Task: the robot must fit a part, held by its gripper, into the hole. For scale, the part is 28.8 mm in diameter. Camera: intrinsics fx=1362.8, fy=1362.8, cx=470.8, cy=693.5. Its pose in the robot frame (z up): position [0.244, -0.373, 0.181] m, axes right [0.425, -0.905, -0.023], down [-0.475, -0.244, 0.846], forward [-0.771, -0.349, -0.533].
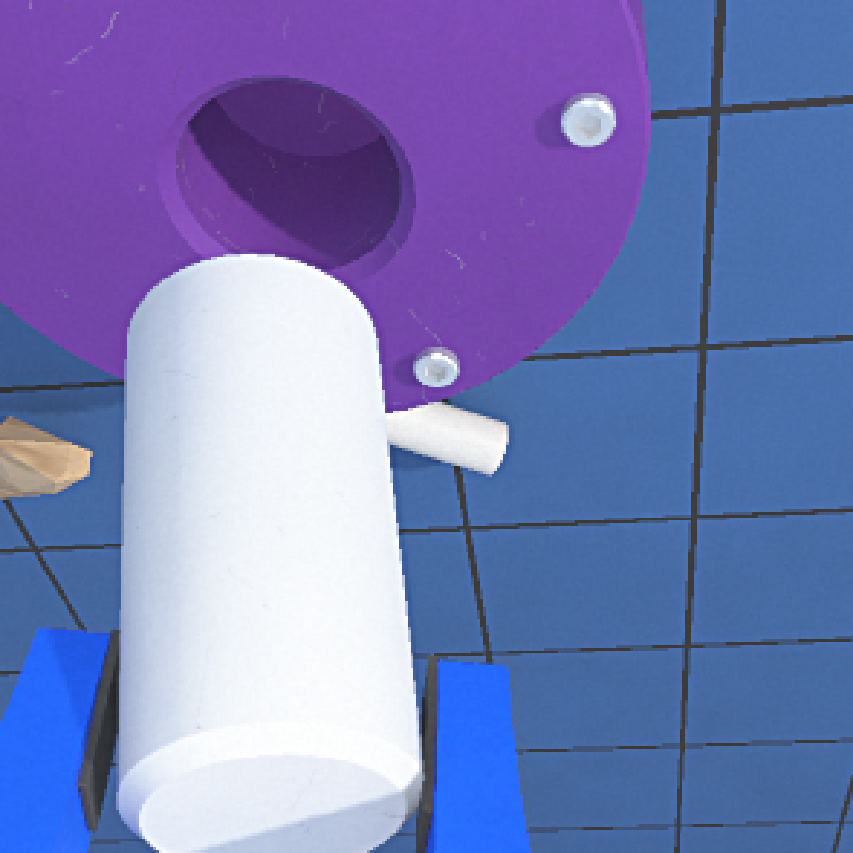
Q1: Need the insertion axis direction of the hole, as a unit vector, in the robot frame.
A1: [0.00, 0.00, -1.00]
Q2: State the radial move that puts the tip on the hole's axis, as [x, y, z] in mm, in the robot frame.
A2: [-2.0, -1.9, 0.0]
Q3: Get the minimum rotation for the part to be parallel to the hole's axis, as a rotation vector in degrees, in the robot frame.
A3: [-7, -3, 0]
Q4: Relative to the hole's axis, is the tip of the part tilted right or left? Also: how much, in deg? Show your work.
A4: Tip at (253, 341)
50 mm back along its center line: (269, 704)
If it were straight, that would be at (198, 702)
The difference has a component of 70.4 px right
At about 10.33 px/mm, that's 70.4 / 10.33 = 6.8 mm
Its rear end leans asin(6.8 / 50) = 8° that way, so its tip points left
Answer: Left, 8 deg
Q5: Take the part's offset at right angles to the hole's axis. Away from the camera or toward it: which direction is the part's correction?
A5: Away from the camera.
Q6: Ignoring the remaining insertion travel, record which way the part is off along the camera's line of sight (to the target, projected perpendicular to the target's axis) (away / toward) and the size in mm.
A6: Toward, 2.3 mm
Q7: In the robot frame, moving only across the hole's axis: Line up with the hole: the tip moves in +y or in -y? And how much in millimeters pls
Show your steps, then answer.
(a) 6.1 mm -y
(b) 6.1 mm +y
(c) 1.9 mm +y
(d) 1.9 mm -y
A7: Move right ≈ 1.5 mm, along [0.20, -0.98, 0.00]
Move away from the camera ≈ 2.3 mm, along [-0.98, -0.20, 0.00]
y: 1.5 × -0.98 + 2.3 × -0.2 = -1.9 mm
Answer: d
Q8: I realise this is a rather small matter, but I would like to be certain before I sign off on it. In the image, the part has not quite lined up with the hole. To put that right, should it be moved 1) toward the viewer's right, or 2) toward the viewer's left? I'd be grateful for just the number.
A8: 1
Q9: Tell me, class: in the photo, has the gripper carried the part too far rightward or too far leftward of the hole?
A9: It has carried it too far leftward.
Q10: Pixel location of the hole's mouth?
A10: (287, 193)
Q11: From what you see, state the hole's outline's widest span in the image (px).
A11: 230 px
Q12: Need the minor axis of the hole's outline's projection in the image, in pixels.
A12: 185 px
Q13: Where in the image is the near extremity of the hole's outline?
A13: (303, 94)
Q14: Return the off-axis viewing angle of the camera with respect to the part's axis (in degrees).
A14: 44 deg
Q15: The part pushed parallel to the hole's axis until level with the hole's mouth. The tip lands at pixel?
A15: (278, 176)
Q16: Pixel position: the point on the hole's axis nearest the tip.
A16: (264, 357)
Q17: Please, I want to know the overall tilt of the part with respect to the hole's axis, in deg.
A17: 8 deg
